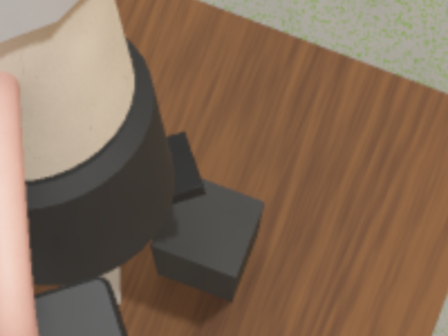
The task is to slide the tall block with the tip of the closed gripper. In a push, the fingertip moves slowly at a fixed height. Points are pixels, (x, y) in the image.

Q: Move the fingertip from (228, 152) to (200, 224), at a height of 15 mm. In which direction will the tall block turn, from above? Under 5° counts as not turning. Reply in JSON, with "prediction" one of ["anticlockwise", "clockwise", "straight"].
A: {"prediction": "anticlockwise"}
